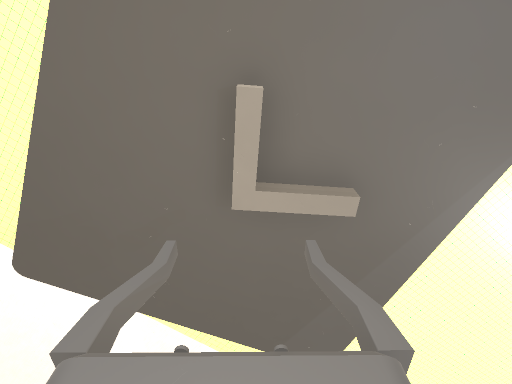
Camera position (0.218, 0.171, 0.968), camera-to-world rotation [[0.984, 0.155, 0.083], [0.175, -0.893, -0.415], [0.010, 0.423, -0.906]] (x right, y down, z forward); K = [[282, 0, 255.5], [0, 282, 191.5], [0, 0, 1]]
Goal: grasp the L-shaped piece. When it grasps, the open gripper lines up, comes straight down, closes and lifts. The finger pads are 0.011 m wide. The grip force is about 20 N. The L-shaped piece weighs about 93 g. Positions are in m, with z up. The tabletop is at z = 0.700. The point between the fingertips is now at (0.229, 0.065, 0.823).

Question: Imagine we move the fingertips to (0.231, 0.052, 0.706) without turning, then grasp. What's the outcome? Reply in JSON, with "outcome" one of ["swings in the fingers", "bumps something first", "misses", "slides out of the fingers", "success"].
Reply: {"outcome": "bumps something first"}

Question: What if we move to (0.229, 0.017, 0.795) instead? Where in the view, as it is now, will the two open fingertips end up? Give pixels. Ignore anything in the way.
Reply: (181, 276) and (284, 276)

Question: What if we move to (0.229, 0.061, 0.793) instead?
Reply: (186, 227) and (296, 227)

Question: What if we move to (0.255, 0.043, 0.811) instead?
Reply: (216, 268) and (329, 268)

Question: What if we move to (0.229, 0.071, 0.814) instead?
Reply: (180, 233) and (305, 232)

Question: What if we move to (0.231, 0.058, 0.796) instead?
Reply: (188, 234) and (299, 233)

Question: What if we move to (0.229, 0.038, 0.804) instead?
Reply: (181, 262) and (291, 262)

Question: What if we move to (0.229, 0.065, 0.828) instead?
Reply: (175, 253) and (306, 252)

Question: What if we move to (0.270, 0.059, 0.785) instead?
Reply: (241, 232) and (345, 232)
